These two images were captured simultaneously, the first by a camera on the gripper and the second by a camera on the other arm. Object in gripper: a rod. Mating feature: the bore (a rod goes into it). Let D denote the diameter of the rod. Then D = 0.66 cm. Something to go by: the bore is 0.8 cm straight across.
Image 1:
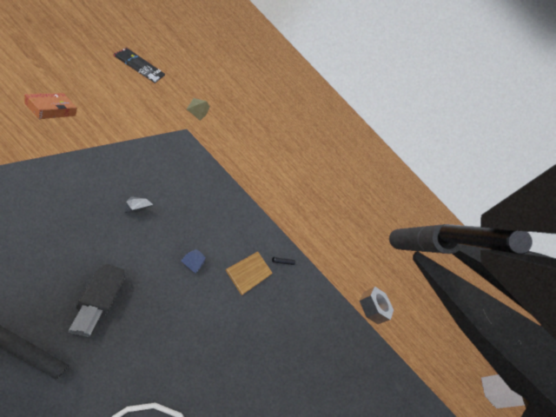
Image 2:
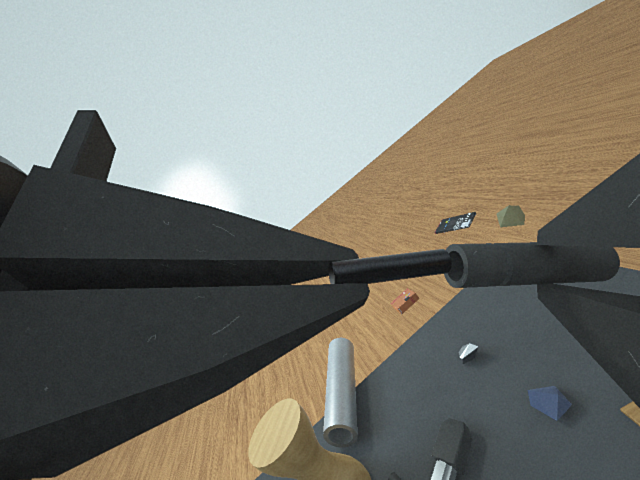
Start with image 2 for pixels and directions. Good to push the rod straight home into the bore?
Not yet. Tilt the rod's tail end 5° up in the image and 3° away from the camera, pivoting on its tip. Move the rod 1.4 mm down in the image and 1.9 mm towards the camera. Then slide it straight in.
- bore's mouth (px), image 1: (447, 238)
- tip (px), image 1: (447, 233)
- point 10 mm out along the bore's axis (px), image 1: (465, 238)
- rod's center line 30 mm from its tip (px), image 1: (516, 241)
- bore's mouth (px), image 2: (454, 265)
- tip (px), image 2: (444, 261)
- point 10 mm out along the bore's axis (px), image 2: (418, 267)
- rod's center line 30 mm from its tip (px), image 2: (336, 274)
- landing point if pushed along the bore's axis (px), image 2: (449, 260)
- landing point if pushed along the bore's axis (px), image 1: (445, 233)
